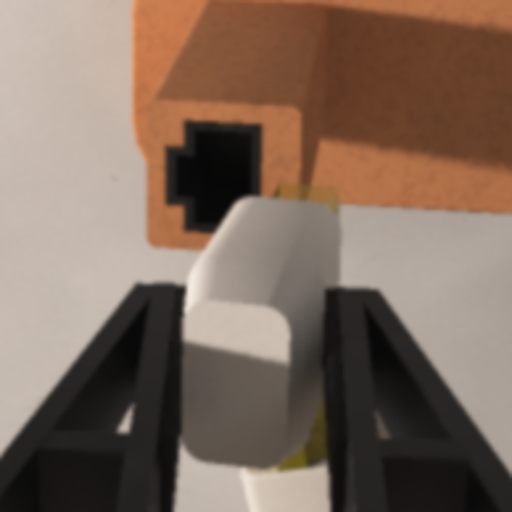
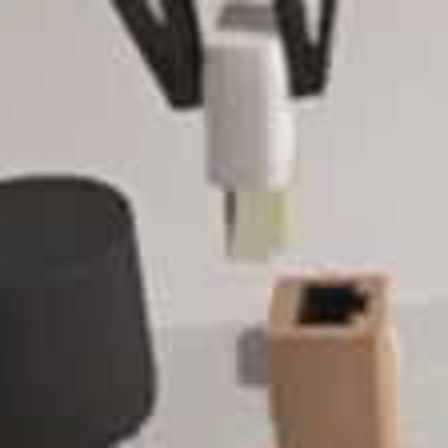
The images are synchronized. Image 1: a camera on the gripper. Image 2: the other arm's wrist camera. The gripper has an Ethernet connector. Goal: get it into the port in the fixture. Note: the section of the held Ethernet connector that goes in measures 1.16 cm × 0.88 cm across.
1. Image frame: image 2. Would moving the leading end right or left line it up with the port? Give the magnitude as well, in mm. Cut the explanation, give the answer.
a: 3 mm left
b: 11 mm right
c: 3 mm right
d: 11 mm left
b

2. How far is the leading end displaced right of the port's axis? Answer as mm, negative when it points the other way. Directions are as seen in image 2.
-11

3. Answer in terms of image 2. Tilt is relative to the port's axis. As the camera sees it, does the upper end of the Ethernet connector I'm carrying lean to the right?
Yes

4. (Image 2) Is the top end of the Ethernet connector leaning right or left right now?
Right

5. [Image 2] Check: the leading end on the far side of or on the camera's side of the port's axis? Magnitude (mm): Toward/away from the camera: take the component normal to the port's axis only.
3 mm to the far side

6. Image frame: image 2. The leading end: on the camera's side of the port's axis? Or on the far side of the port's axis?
Far side

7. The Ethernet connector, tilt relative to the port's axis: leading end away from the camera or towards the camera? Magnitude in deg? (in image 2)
5° away

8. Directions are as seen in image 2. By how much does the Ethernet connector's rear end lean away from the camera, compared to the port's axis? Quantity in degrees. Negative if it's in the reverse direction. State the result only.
-5
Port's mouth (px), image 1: (222, 178)
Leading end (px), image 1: (308, 234)
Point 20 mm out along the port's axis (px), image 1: (196, 251)
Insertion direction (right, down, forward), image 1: [0.12, -0.23, 0.97]
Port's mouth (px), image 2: (327, 304)
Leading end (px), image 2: (252, 242)
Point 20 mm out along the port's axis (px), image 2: (318, 194)
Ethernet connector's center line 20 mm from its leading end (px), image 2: (250, 133)
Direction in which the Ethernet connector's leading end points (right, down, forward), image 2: [-0.11, 0.84, 0.54]
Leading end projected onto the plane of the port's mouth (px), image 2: (258, 301)
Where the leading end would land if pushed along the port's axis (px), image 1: (315, 195)
